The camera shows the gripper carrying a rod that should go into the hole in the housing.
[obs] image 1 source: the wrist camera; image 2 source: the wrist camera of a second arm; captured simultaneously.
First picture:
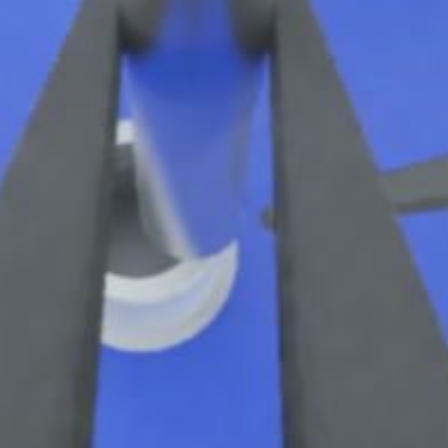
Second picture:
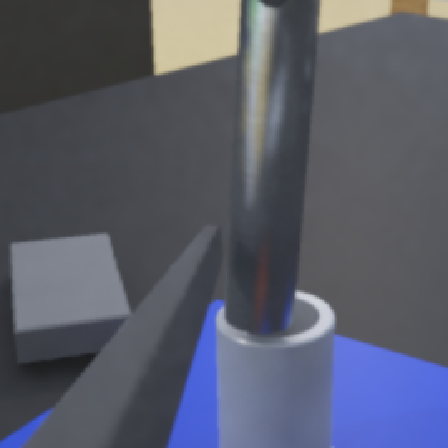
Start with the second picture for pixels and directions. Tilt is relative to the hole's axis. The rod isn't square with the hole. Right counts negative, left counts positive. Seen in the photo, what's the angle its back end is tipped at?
-4°
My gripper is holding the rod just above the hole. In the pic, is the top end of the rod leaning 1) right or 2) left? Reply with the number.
1
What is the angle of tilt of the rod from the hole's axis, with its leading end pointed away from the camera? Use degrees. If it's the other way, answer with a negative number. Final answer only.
1
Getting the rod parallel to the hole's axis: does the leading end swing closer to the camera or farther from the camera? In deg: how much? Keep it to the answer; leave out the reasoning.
1° closer
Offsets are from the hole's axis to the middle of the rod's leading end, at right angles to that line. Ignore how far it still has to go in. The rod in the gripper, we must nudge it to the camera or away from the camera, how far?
Away from the camera, 5.7 mm.
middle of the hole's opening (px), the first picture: [136, 209]
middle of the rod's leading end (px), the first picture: [192, 206]
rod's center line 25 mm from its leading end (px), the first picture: [194, 144]
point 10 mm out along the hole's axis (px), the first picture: [134, 193]
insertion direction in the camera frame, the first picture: [0.02, 0.34, 0.94]
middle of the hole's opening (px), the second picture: [275, 315]
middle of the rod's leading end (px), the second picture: [259, 315]
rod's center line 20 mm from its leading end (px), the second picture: [266, 206]
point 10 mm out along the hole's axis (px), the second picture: [275, 263]
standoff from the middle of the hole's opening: 3.1 mm
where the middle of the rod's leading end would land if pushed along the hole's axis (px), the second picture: [259, 331]
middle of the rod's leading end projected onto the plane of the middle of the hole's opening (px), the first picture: [192, 211]
